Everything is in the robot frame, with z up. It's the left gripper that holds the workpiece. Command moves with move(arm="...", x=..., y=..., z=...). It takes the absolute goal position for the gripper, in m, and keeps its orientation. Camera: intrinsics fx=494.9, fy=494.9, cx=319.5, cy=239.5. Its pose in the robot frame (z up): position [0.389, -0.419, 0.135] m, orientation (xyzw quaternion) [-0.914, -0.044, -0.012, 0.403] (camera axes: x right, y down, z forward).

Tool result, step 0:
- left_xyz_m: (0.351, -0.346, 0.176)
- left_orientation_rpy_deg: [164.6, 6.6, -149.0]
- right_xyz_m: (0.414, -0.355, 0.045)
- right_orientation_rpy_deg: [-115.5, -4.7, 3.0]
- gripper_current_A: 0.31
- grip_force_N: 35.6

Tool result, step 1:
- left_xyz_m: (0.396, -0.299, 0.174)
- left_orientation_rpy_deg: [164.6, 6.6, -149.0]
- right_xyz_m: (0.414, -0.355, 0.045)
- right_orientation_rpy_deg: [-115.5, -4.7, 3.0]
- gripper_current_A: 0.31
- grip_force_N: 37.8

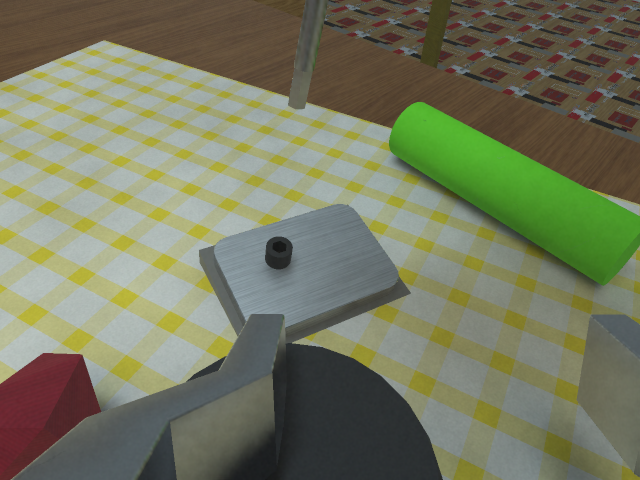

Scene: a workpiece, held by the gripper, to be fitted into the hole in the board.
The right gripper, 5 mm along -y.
move(arm="right", x=0.414, y=-0.360, z=0.045)

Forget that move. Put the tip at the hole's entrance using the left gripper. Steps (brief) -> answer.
Now at (0.396, -0.299, 0.174)
Move by (-0.005, 0.008, -0.057)
x: 0.396 - 0.005 = 0.391
y: -0.299 + 0.008 = -0.291
z: 0.174 - 0.057 = 0.117
Final answer: move(arm="left", x=0.391, y=-0.291, z=0.117)

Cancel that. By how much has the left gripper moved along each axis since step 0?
(0.045, 0.047, -0.002)
